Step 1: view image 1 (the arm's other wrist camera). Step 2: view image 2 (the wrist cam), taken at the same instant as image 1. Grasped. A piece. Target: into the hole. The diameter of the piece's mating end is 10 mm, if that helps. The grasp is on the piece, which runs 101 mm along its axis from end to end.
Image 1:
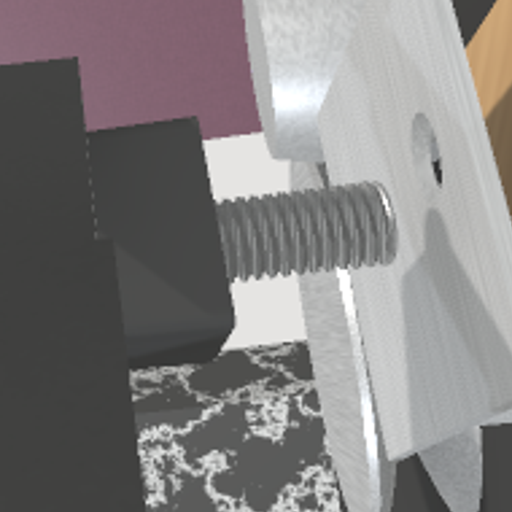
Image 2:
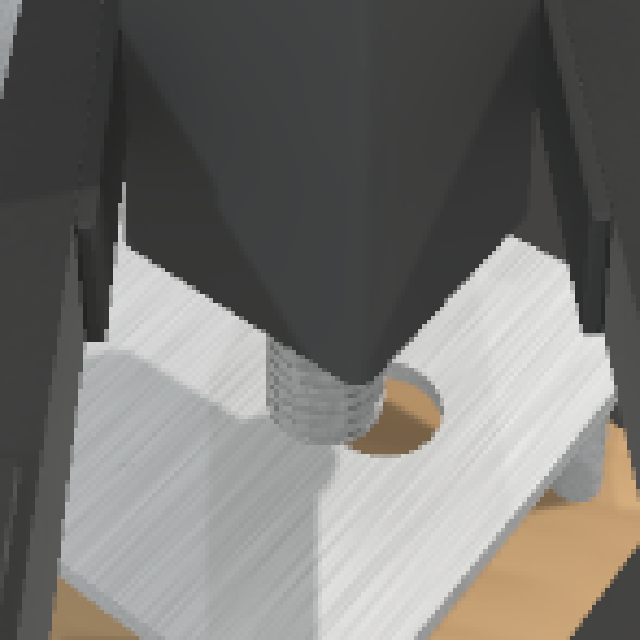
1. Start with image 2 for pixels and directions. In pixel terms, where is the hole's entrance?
[382, 407]
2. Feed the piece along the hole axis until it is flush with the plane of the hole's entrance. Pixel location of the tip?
[325, 450]
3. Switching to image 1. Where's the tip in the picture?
[383, 222]
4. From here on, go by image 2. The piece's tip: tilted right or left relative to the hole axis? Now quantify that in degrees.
left, 0.9°
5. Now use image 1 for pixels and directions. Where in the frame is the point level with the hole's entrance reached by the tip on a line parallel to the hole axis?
[437, 216]
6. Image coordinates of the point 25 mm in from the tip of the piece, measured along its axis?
[166, 247]
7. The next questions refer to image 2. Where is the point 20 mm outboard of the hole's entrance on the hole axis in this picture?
[385, 236]
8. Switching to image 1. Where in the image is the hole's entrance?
[425, 157]
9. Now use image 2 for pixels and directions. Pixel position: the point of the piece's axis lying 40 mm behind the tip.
[331, 29]
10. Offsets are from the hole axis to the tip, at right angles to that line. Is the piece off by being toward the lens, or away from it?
Toward the lens, 4.8 mm.
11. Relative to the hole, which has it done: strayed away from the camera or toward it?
toward
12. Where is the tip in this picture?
[324, 400]
